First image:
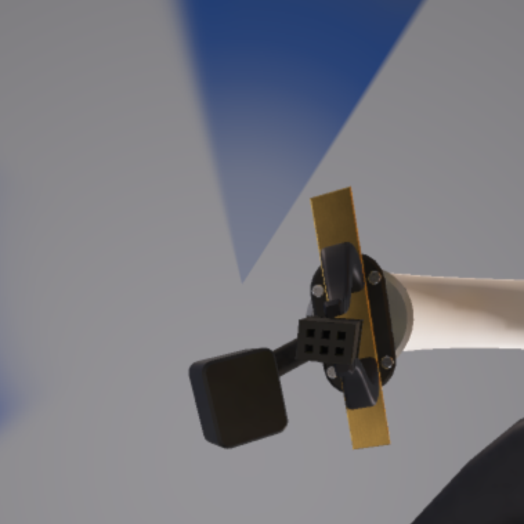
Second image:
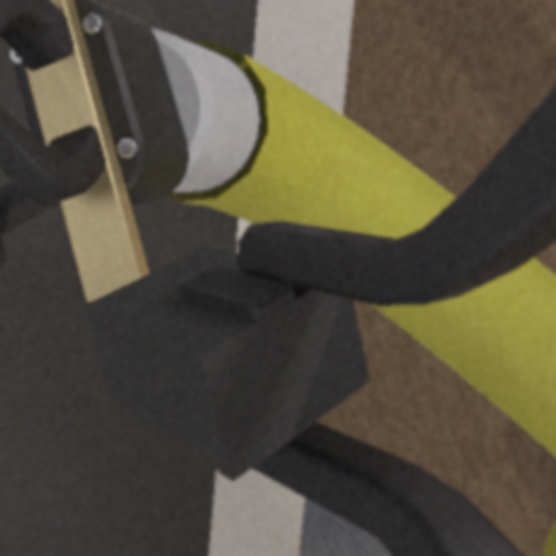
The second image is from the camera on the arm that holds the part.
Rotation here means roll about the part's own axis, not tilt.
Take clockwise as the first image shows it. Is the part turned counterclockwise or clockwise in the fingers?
Clockwise
